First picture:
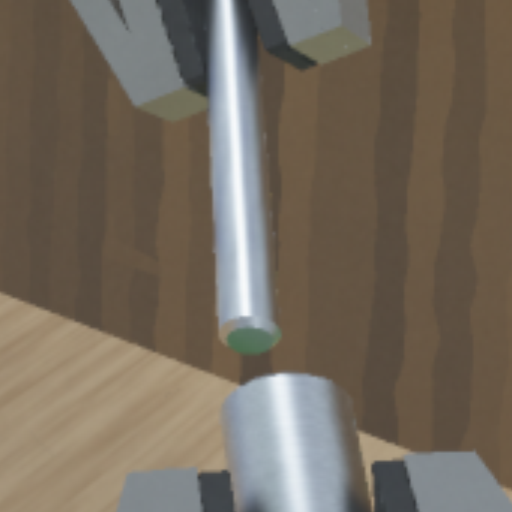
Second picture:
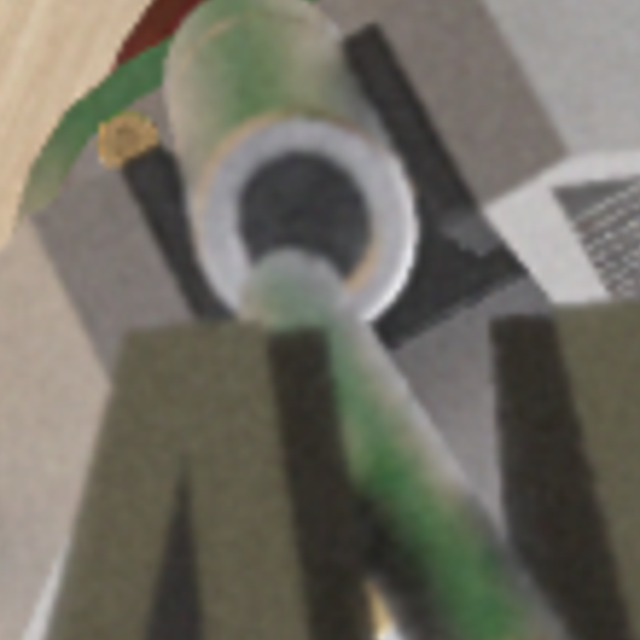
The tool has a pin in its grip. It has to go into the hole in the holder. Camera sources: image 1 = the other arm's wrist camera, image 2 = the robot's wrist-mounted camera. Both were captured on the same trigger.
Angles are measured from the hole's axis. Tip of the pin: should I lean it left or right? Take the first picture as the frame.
Right.

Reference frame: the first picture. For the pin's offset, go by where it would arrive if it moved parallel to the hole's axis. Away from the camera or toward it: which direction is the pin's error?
Toward the camera.

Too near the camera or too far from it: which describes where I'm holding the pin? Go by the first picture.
Too near the camera.

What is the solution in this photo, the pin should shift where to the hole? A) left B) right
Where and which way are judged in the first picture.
B
